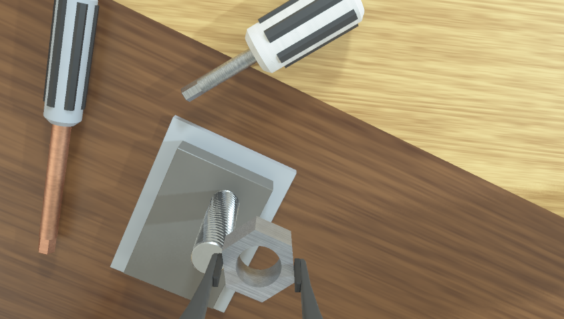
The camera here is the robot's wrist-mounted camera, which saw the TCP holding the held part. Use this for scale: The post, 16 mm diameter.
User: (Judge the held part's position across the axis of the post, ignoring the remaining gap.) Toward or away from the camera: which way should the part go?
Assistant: Away from the camera
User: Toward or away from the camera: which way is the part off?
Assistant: Toward the camera
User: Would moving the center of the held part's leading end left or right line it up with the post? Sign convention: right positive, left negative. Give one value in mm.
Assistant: -19.6
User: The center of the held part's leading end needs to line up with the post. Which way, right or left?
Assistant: Left
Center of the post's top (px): (209, 258)
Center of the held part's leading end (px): (259, 250)
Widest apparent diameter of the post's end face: 35 px
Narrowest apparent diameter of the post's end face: 30 px
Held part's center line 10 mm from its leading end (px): (258, 262)
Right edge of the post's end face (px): (226, 261)
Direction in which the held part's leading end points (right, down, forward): [-0.01, -0.26, 0.97]
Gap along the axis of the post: 8.4 mm
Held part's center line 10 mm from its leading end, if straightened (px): (258, 263)
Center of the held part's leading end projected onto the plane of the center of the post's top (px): (260, 240)
